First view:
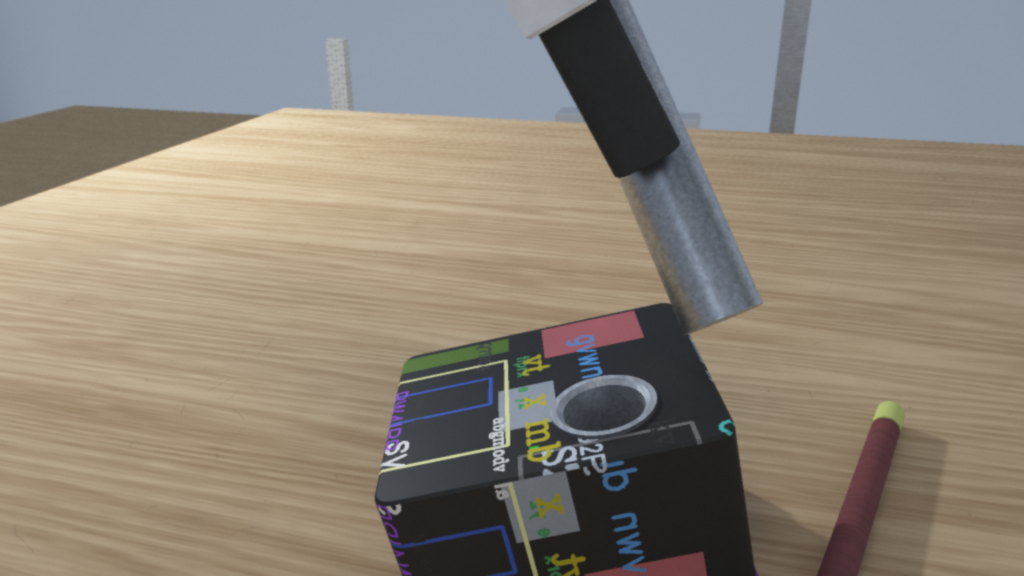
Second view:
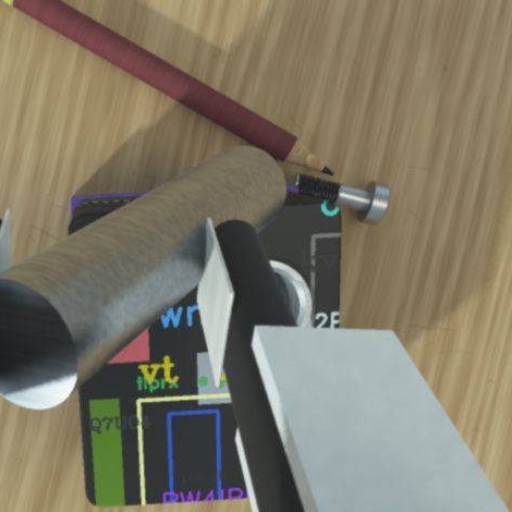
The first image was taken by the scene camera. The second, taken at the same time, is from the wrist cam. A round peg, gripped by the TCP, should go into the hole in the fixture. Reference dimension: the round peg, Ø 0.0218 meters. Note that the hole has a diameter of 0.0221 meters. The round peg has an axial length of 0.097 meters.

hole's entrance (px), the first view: (603, 403)
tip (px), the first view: (723, 319)
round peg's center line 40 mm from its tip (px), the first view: (664, 182)
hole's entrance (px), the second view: (262, 309)
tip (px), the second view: (245, 188)
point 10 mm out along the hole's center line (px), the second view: (271, 317)
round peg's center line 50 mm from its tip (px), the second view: (157, 249)
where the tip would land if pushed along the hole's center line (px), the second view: (235, 185)
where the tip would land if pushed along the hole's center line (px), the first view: (729, 362)
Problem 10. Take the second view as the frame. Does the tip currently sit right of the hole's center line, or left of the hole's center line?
left
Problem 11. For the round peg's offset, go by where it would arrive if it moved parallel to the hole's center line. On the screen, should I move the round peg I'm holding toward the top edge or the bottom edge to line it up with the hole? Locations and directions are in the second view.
bottom
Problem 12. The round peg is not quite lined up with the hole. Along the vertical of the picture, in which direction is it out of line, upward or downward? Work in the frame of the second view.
Upward
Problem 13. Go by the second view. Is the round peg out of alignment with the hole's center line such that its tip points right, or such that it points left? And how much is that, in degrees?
right, 31 deg
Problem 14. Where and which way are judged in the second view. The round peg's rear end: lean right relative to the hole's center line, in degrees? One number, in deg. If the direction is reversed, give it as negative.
-31
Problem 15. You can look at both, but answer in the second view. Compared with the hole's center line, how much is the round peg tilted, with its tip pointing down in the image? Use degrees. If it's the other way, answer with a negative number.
-11
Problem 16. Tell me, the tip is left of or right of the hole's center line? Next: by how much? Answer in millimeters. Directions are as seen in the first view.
right, 34.3 mm
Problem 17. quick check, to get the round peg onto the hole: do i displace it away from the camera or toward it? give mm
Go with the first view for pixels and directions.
toward the camera, 11.2 mm
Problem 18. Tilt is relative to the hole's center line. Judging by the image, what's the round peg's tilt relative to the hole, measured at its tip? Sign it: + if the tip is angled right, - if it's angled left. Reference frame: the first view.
13°
